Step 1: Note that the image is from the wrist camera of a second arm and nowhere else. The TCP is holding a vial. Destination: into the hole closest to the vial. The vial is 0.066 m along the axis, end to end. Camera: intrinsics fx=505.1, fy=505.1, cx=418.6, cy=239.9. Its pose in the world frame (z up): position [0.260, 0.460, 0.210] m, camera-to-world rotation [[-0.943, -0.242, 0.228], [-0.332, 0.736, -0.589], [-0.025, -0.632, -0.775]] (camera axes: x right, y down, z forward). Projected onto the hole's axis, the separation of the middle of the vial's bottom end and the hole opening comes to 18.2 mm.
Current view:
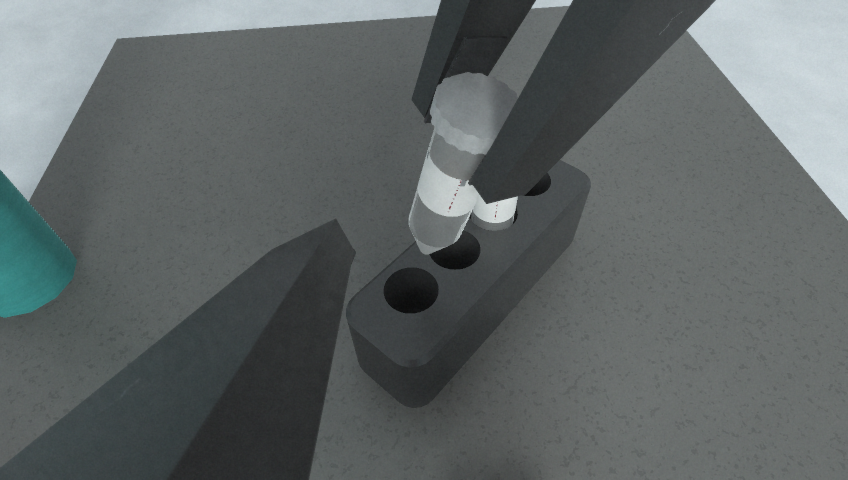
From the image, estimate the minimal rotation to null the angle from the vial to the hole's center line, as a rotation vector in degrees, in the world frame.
[3, 13, 0]

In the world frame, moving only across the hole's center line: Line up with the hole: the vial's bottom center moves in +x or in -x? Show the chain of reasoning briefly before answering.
Move right ≈ -5.9 mm, along [-0.93, -0.37, 0.00]
Move away from the camera ≈ -4.2 mm, along [0.37, -0.93, 0.00]
x: -5.9 × -0.93 + -4.2 × 0.37 = 3.9 mm
Final answer: +x

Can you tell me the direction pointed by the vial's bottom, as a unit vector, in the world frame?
[0.23, -0.05, -0.97]

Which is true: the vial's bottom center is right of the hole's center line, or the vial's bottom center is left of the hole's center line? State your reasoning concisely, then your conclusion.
Bottom at [426, 249], hole at [411, 289]
Gap along the axis ≈ 18.2 mm
Pushed straight in, it lands at [426, 279]
Its miss has a component of 16.2 px right
Scale that way ≈ 2.72 px/mm
Offset = 16.2 / 2.72 = 6.0 mm
Final answer: right

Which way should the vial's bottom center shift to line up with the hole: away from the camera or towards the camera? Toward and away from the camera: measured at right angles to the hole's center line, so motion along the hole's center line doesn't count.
towards

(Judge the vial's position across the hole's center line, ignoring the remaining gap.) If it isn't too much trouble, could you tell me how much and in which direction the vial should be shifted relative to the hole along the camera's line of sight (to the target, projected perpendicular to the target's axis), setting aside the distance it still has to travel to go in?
4.2 mm toward the camera

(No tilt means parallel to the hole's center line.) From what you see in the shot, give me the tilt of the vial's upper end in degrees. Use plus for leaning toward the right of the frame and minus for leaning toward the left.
11°

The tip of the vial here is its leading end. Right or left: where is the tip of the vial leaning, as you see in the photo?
left

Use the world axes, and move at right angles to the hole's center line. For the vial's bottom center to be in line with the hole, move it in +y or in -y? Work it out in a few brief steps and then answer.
Move right ≈ -5.9 mm, along [-0.93, -0.37, 0.00]
Move away from the camera ≈ -4.2 mm, along [0.37, -0.93, 0.00]
y: -5.9 × -0.37 + -4.2 × -0.93 = 6.1 mm
Final answer: +y

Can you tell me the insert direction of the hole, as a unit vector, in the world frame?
[0.00, 0.00, -1.00]

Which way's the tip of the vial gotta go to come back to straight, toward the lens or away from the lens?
Toward

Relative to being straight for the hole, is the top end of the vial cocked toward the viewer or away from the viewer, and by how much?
Toward the viewer, 8°
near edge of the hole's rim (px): [411, 313]
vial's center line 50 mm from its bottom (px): [462, 151]
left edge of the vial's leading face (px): [419, 248]
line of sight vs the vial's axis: 33°
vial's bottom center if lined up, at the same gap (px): [409, 259]
